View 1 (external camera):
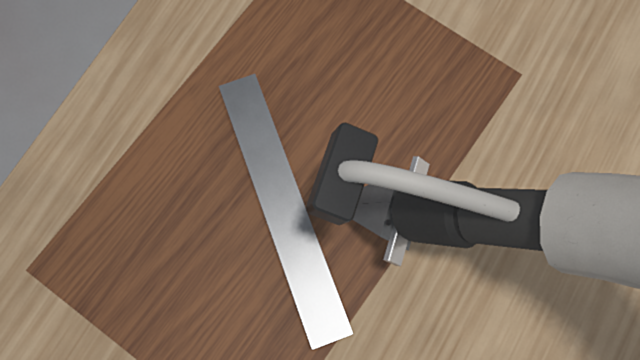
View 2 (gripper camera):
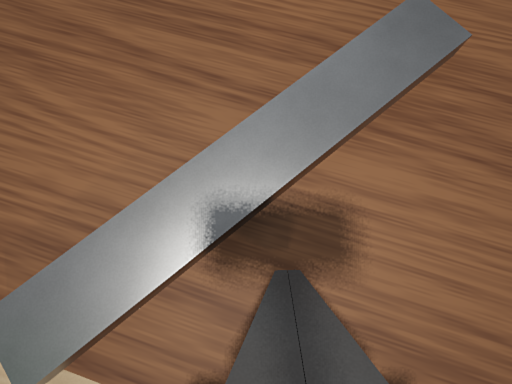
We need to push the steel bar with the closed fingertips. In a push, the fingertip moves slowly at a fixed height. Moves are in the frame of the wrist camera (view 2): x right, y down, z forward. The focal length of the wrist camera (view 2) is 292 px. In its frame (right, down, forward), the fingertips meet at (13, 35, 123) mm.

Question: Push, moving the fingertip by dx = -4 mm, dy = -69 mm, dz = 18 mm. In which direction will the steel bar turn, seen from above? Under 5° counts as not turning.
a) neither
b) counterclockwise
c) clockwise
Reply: b
